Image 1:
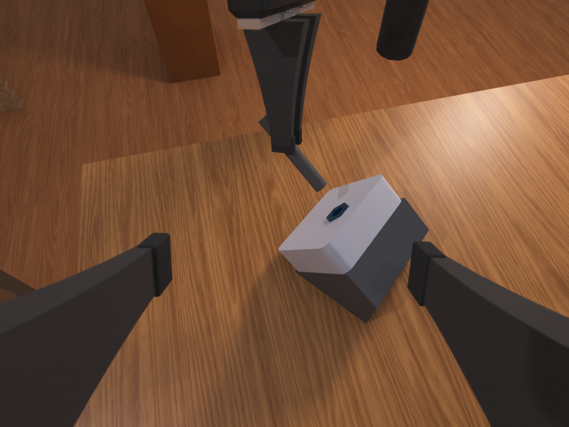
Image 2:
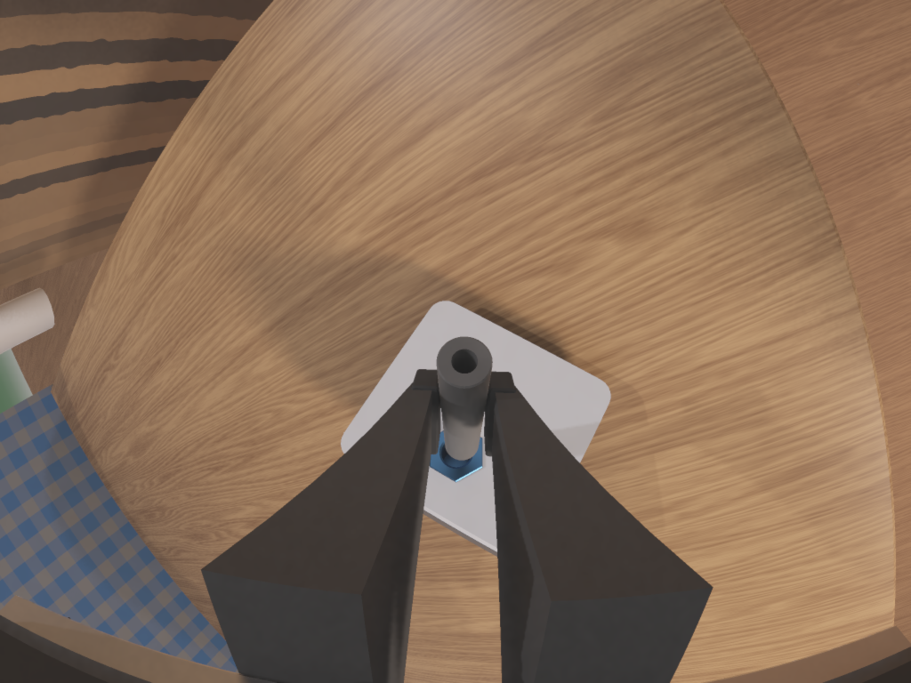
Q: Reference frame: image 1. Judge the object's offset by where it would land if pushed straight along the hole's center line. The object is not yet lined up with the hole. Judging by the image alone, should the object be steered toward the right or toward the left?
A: Toward the left

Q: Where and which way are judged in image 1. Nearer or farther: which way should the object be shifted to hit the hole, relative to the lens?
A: Nearer

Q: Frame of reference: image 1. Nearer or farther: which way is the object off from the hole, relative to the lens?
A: Farther
